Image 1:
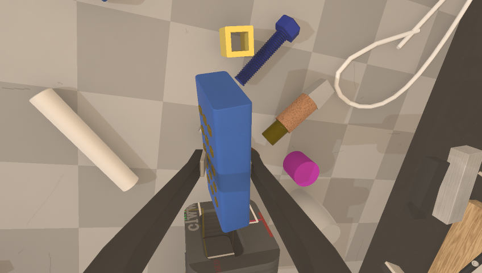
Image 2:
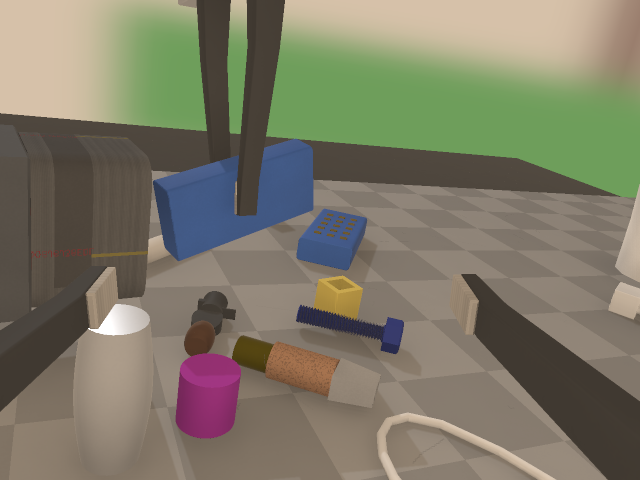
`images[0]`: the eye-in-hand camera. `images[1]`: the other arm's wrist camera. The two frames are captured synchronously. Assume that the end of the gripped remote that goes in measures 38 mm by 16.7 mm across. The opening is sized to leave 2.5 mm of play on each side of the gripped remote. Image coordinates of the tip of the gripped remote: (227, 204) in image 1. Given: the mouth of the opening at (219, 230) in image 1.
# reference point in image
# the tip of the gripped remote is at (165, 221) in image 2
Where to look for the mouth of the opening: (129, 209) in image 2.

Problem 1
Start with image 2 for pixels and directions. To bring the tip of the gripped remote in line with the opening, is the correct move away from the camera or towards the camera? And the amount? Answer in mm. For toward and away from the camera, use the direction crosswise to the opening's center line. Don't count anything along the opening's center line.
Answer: Away, 3.7 mm
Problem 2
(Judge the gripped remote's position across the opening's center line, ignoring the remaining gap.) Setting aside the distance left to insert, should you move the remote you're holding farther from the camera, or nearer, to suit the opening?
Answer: Farther
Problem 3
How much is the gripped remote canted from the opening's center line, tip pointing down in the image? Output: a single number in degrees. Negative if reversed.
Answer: 17
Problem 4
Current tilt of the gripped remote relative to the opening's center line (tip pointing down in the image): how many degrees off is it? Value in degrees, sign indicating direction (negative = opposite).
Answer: 17
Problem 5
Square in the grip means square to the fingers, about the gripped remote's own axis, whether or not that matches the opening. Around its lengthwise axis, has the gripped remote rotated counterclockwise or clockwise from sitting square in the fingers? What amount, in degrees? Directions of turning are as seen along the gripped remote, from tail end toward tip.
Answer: Counterclockwise, 18°
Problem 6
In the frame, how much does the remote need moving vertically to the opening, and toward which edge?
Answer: 5.9 mm, toward the top edge
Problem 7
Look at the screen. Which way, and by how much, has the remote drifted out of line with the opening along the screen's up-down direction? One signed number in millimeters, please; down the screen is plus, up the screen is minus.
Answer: +5.9 mm
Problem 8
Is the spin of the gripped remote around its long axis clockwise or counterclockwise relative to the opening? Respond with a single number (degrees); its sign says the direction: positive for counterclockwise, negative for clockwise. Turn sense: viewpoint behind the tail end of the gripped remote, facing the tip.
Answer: 5
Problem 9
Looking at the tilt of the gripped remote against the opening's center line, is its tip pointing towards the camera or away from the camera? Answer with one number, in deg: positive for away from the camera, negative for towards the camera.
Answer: -1
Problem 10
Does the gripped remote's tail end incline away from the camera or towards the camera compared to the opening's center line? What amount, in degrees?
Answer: Away, 1°
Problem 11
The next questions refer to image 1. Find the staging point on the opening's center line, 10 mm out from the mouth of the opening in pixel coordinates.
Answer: (219, 217)
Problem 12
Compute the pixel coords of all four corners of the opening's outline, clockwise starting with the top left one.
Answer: (198, 211), (229, 208), (245, 253), (207, 259)
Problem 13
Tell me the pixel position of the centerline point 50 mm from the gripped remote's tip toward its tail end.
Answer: (223, 141)
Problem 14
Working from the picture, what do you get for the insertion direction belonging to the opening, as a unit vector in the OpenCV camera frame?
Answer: [-0.04, 0.94, 0.33]
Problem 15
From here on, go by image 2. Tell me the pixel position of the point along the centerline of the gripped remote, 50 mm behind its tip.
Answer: (256, 191)
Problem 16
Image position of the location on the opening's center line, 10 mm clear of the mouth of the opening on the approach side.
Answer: (151, 209)
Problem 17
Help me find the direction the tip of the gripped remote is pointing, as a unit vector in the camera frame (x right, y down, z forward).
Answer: [-0.79, 0.33, -0.51]
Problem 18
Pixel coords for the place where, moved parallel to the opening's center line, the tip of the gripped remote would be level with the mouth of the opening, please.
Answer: (132, 222)
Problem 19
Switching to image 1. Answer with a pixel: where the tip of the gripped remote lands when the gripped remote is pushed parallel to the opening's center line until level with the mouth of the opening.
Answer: (226, 224)
